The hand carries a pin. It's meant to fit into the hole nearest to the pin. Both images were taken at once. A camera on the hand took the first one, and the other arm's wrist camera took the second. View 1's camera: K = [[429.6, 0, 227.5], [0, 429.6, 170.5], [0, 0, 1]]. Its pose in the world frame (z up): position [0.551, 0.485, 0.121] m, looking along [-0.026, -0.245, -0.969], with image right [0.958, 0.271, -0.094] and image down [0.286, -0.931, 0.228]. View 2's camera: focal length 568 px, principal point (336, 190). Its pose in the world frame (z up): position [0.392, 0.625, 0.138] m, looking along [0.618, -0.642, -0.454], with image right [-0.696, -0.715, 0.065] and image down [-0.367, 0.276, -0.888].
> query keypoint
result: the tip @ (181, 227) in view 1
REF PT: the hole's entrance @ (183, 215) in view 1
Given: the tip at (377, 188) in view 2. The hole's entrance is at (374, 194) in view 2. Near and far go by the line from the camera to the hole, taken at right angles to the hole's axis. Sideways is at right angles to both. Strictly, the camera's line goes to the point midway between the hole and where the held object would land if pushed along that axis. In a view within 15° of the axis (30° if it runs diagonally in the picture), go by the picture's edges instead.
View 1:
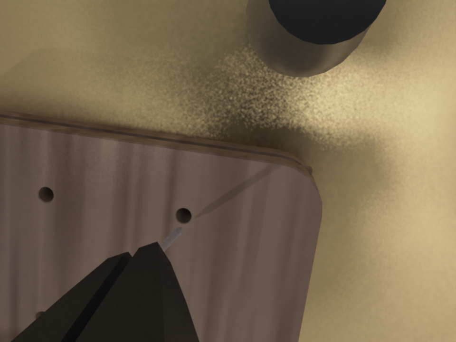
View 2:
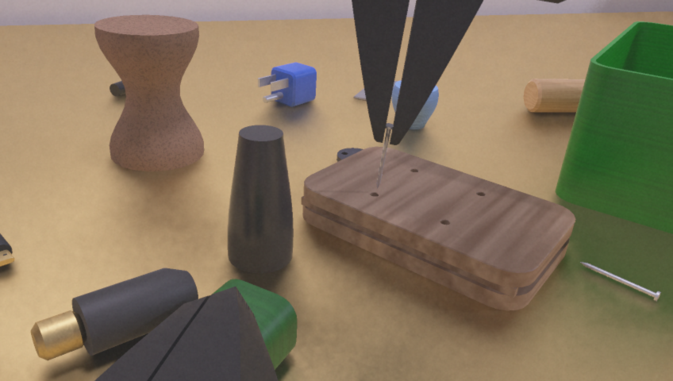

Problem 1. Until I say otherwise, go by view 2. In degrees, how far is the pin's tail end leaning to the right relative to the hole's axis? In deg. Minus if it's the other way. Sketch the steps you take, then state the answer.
Tip at (377, 188)
30 mm back along its center line: (388, 130)
If it were straight, that would be at (383, 127)
The difference has a component of 4.8 px to the right
At about 2.3 px/mm, that's 4.8 / 2.3 = 2.1 mm
Its tail end leans asin(2.1 / 30) = 4° that way, so its tip points to the left
Final answer: 4

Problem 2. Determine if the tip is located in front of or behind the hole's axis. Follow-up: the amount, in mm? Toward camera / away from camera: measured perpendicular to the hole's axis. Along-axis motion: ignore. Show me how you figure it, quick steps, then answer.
View 2: tip at (377, 188), hole at (374, 194)
View 1: tip at (181, 227), hole at (183, 215)
Let g be the gap along the axis, d the offset away from view 2's camera, and s the offset to the right in view 2
s ≈ 1.0 mm
In view 2 it looks 2.8 mm out along the axis: 0.89 g + 0.45 d = 2.8
In view 1 it looks 1.2 mm across the axis (right is positive): 0.81 d - 0.59 s = 1.2
Solving: g = 2.0 mm, d = 2.2 mm
Final answer: behind, 2.2 mm

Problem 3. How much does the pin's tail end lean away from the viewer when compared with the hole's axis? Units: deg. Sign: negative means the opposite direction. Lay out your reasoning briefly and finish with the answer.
If it were straight, the pin would be seen about 64° from end-on
It's seen about 59° from end-on
Its tail end leans 64 - 59 = 5° toward the viewer, so its tip points away from the viewer
Final answer: -5

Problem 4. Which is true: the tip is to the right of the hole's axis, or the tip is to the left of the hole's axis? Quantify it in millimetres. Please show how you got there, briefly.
Tip at (377, 188), hole at (374, 194)
Gap along the axis ≈ 2.1 mm
Pushed straight in, it lands at (376, 192)
Its miss has a component of 2.2 px to the right
Scale that way ≈ 2.17 px/mm
Offset = 2.2 / 2.17 = 1.0 mm
Final answer: right, 1.0 mm
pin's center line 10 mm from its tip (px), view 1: (168, 240)
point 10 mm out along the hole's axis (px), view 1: (175, 230)
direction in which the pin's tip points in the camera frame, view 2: [-0.13, 0.84, 0.53]
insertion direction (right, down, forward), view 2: [-0.07, 0.89, 0.45]
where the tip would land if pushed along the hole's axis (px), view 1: (183, 224)
